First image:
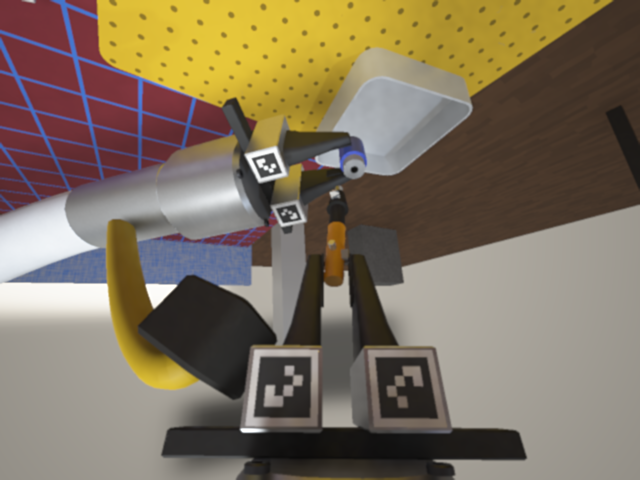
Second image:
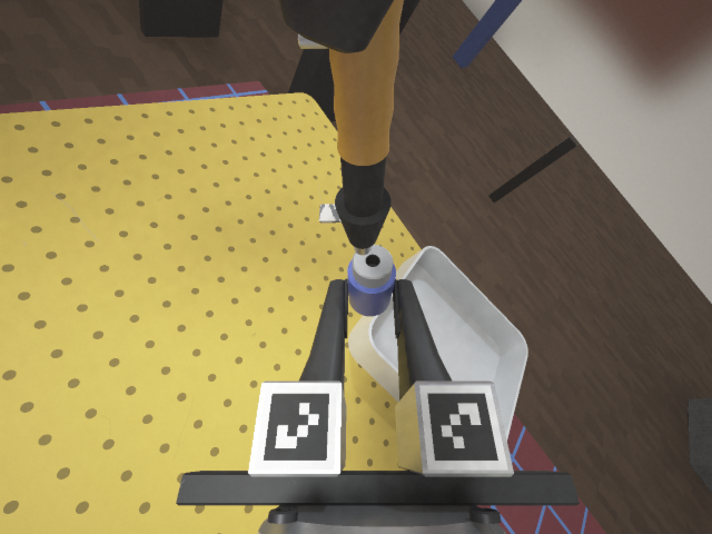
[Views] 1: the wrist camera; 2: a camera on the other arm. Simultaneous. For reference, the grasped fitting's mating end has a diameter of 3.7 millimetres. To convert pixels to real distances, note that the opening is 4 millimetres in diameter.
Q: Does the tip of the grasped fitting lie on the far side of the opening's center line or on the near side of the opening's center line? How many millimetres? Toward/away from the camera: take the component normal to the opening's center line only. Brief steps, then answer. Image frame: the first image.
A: The first image: leading end at (338, 188), opening at (354, 169)
The second image: leading end at (362, 248), opening at (372, 260)
Let g be the gap along the axis, d the offset away from the first image's camera, and s the offset to the right in the first image
s ≈ -8.7 mm
In the first image it looks 7.3 mm out along the axis: 0.53 g + 0.85 d + 0.05 s = 7.3
In the second image it looks -2.4 mm across the axis (right is positive): 1.0 d = -2.4
Solving: g = 18.4 mm, d = -2.4 mm
Final answer: Near side, 2.4 mm
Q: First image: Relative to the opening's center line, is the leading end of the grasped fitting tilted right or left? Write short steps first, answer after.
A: Leading end at (338, 188)
50 mm back along its center line: (334, 272)
If it were straight, that would be at (344, 272)
The difference has a component of 10.2 px left
At about 2.88 px/mm, that's 10.2 / 2.88 = 3.5 mm
Its tail end leans asin(3.5 / 50) = 4° that way, so its leading end points right
Final answer: Right
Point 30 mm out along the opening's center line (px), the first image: (359, 205)
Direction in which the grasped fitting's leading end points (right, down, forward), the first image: [0.08, -0.71, 0.70]
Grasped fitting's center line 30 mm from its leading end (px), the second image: (363, 131)
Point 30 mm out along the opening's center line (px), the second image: (379, 180)
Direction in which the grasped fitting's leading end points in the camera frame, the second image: [0.01, 0.45, 0.89]
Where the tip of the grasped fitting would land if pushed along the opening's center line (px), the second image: (361, 287)
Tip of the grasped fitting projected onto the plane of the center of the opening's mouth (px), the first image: (337, 168)
